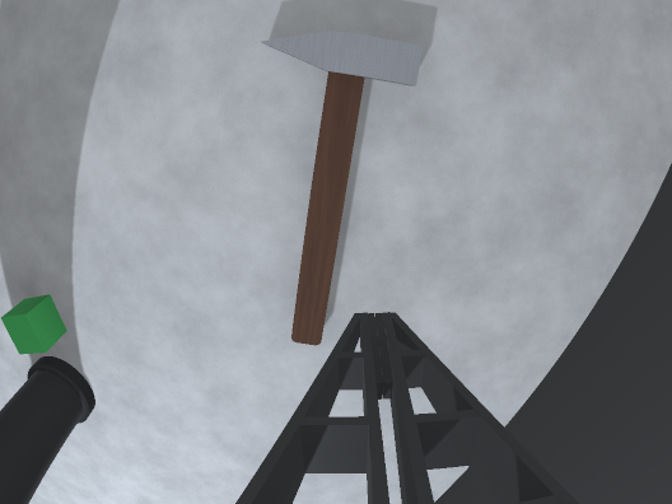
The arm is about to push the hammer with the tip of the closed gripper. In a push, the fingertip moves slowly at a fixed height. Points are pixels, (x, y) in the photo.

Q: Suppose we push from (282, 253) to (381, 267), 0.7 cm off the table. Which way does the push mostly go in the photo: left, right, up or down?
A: right

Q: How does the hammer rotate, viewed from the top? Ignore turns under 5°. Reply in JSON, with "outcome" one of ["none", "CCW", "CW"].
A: {"outcome": "CCW"}
